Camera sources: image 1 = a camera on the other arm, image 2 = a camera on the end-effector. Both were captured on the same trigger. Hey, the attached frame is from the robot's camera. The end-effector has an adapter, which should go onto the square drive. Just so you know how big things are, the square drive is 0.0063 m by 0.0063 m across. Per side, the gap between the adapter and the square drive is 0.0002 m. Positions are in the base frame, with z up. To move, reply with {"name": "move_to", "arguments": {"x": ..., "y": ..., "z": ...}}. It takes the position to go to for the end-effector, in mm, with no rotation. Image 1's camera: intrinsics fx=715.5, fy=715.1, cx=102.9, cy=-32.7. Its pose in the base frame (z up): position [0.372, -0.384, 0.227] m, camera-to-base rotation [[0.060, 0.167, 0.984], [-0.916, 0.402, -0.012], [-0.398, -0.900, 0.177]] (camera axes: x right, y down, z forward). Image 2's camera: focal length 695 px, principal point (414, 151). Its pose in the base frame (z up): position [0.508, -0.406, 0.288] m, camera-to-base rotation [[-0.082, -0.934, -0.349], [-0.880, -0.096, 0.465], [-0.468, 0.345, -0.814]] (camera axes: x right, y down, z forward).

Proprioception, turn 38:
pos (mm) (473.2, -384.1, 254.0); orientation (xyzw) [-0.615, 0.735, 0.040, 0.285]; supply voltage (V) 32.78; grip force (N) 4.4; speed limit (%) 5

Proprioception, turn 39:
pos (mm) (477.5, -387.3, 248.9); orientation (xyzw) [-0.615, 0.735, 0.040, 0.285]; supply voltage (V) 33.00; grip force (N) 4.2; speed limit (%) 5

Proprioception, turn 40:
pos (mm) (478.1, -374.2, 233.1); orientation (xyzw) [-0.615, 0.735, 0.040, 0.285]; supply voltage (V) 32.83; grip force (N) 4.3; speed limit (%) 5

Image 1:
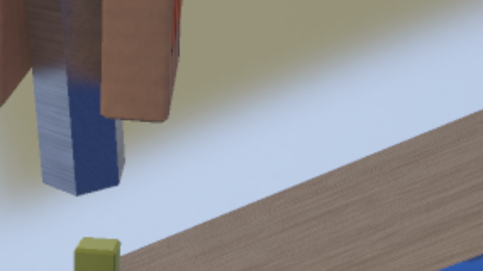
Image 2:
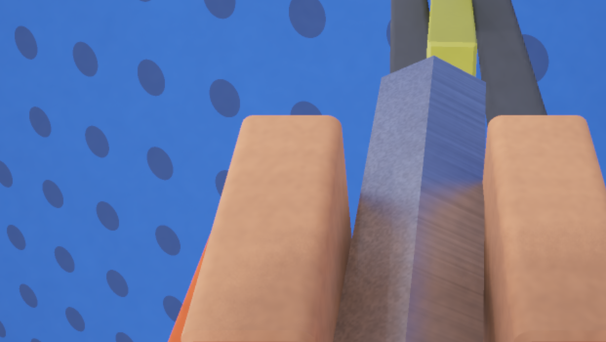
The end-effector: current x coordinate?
478.1
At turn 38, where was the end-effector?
(473.2, -384.1, 254.0)
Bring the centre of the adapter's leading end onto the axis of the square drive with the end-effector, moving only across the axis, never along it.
{"name": "move_to", "arguments": {"x": 478.4, "y": -376.2, "z": 232.2}}
